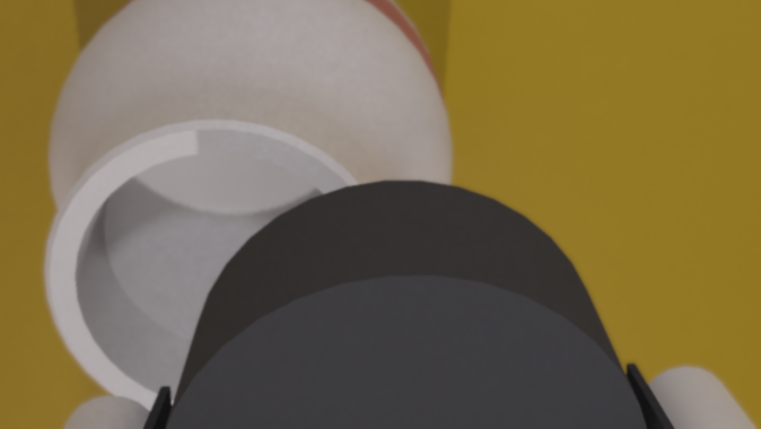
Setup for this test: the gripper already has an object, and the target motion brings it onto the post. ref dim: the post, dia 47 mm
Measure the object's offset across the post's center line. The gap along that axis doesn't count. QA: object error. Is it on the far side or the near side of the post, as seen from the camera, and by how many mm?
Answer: Far side, 3.1 mm

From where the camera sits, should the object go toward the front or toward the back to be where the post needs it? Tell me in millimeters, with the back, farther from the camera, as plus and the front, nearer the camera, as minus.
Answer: -3.1 mm

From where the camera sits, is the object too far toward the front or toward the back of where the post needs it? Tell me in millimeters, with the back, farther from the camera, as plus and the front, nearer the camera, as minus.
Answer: +3.1 mm

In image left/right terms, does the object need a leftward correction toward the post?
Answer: Yes
